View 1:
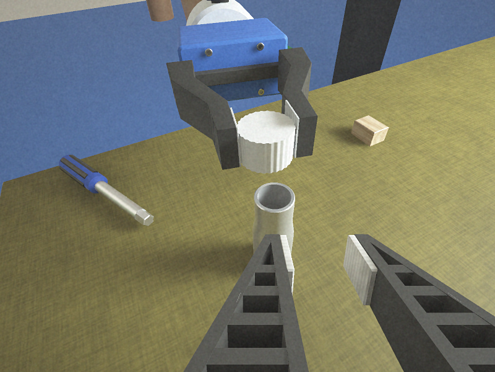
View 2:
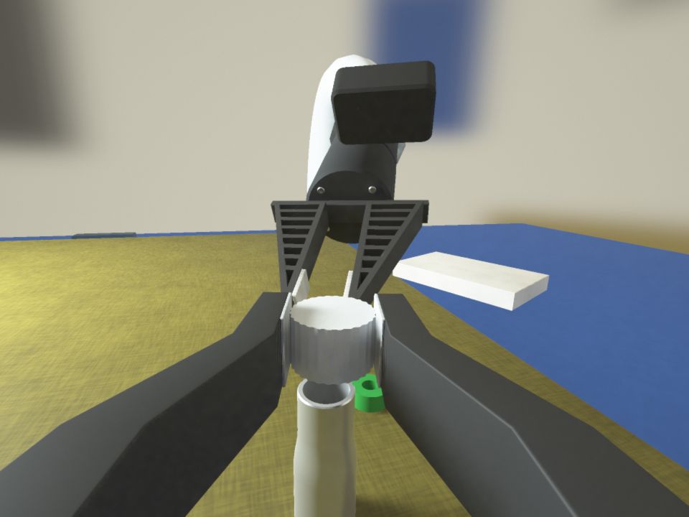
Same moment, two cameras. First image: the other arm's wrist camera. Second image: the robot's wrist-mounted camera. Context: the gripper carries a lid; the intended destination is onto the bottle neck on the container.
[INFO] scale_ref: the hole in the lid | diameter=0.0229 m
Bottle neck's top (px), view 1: [274, 196]
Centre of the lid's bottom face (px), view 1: [265, 155]
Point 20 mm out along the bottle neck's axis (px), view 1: [275, 166]
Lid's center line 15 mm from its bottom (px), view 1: [265, 129]
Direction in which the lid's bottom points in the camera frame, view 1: [0.04, 0.70, 0.71]
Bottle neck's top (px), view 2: [326, 388]
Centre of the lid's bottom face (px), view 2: [332, 359]
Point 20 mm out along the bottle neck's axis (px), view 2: [326, 338]
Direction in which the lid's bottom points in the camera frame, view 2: [-0.02, 0.97, 0.25]
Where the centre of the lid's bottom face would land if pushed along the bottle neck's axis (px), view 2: [331, 409]
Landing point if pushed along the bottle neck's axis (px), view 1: [265, 182]
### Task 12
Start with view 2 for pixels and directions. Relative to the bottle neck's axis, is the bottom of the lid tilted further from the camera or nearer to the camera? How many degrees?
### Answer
0.0 deg
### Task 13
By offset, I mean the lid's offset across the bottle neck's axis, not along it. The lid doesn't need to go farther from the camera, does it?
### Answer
Yes, it does.
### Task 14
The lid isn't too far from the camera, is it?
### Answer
No, it isn't.
